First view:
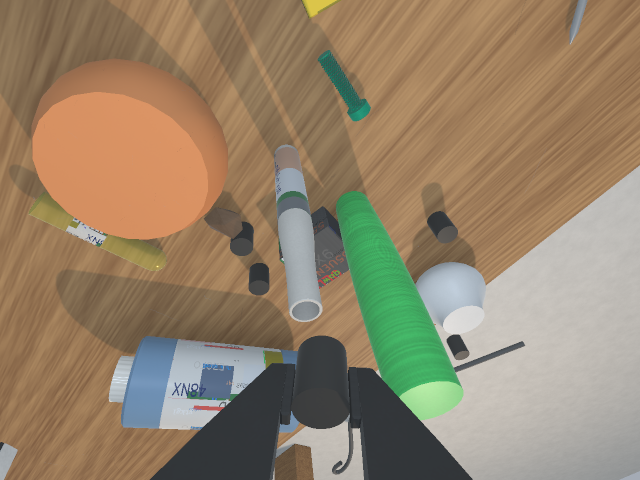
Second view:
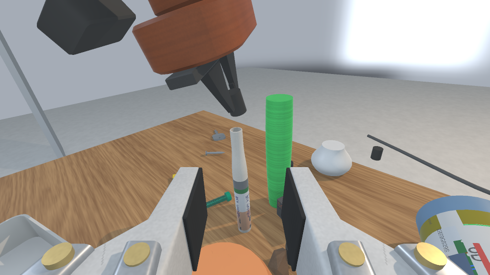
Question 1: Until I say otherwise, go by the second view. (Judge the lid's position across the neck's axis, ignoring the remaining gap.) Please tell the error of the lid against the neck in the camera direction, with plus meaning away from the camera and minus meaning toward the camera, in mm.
+2.7 mm

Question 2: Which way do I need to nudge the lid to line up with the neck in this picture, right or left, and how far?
Left, 3.6 mm

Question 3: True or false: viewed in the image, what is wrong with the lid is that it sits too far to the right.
True

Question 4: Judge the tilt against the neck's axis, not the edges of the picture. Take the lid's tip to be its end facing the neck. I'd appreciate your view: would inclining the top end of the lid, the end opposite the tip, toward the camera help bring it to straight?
No

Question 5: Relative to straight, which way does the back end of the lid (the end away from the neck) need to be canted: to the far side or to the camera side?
Far side

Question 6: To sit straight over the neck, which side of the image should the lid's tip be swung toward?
Left

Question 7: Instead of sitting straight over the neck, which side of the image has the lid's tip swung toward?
Right
